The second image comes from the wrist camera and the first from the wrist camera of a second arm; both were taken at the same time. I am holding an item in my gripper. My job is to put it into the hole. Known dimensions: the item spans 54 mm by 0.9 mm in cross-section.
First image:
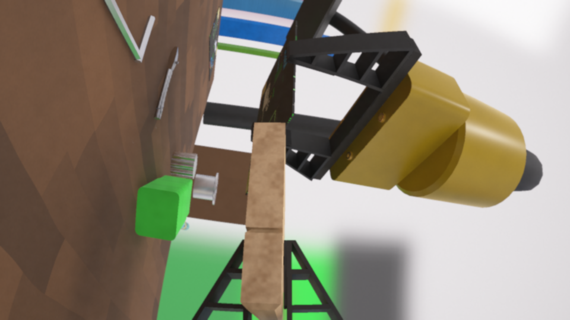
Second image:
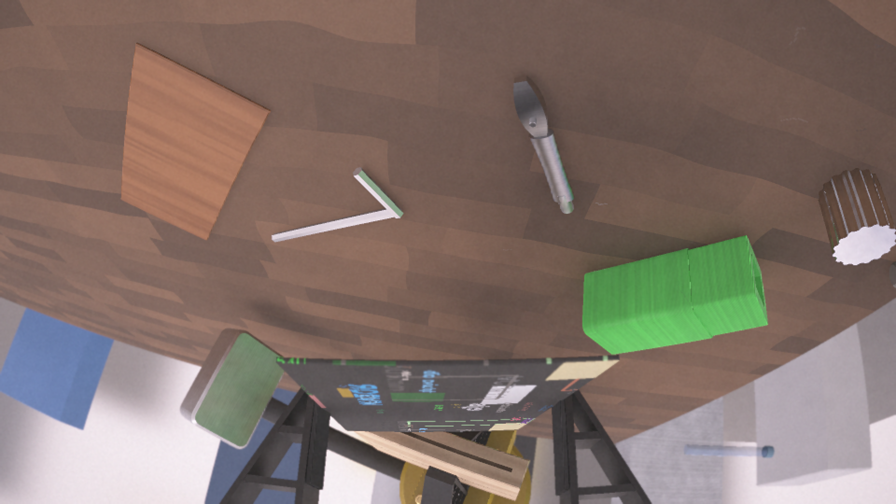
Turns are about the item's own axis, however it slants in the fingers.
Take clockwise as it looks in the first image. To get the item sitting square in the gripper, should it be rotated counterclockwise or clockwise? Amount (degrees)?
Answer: 2.5 degrees counterclockwise
